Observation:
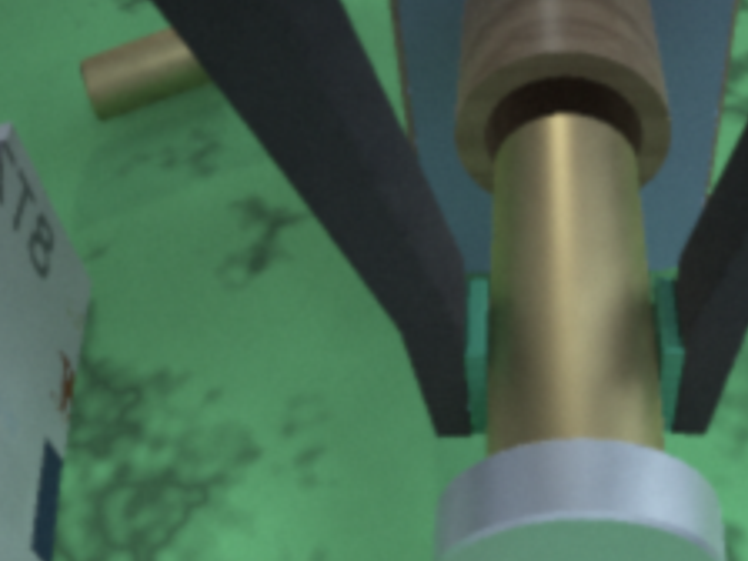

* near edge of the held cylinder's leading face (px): (562, 116)
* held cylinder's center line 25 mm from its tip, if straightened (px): (571, 301)
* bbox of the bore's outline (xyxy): [484, 76, 642, 194]
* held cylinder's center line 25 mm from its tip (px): (570, 301)
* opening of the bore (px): (563, 137)
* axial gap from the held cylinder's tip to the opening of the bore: 8.2 mm
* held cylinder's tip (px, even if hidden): (565, 166)
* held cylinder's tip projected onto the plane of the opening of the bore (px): (563, 129)
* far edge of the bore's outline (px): (566, 194)
